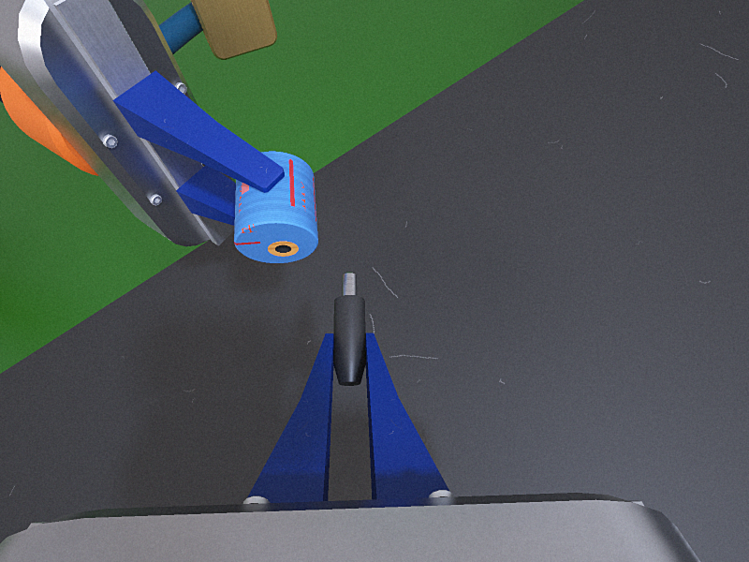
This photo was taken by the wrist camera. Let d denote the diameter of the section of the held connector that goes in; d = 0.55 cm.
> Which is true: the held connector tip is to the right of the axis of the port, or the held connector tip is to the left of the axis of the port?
right

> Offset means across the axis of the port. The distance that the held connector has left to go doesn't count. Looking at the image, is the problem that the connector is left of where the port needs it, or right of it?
It's right of it.

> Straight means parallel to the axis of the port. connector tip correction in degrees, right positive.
-5.1

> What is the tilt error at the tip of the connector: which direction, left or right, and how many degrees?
Right, 5.1°

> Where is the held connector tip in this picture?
(349, 274)

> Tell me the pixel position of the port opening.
(283, 249)

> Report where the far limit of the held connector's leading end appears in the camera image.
(349, 276)

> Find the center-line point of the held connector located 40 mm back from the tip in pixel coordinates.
(349, 380)

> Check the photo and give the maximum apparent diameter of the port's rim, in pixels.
16 px

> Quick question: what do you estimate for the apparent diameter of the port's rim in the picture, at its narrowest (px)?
8 px

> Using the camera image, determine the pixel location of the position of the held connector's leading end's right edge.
(354, 274)

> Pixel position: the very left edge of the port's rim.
(275, 249)

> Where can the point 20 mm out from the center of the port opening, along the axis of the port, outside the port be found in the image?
(284, 297)

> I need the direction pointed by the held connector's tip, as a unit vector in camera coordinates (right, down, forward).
[-0.03, -0.90, 0.43]

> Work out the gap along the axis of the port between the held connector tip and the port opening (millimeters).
11.7 mm

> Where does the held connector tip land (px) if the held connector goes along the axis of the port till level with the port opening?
(346, 247)

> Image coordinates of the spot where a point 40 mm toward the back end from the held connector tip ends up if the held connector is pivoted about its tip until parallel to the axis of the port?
(360, 379)
